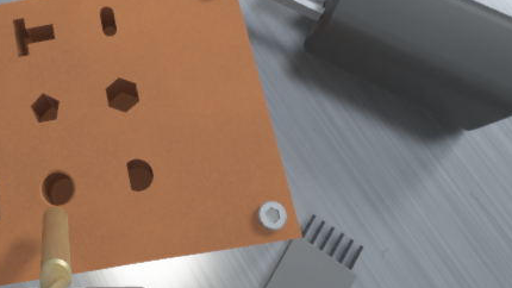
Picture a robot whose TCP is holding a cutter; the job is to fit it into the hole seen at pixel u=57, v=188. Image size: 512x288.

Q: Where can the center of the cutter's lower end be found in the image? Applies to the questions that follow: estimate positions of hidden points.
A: [55, 218]
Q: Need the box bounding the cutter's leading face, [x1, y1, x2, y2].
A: [45, 208, 65, 228]
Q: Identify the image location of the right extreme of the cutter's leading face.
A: [65, 217]
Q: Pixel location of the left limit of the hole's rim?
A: [41, 188]
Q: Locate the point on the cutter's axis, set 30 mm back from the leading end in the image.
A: [55, 271]
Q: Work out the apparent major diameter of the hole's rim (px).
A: 34 px
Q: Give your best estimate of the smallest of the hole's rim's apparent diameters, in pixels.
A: 32 px
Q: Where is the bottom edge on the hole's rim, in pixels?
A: [57, 205]
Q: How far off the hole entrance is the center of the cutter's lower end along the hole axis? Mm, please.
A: Hard to tell when looking along the axis: about 0 to 11 mm. A side view would settle it.
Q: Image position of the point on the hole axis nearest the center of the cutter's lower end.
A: [54, 186]
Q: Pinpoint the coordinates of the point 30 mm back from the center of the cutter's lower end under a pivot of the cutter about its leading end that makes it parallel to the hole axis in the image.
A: [35, 211]
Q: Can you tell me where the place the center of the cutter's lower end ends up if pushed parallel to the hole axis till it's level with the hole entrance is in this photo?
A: [58, 219]
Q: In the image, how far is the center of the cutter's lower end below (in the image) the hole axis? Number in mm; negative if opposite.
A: 6.9
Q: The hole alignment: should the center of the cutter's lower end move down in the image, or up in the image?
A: Up
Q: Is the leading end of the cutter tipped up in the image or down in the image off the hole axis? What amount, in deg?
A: Up, 20°
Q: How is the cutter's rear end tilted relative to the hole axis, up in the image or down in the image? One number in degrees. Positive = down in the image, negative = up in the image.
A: 20
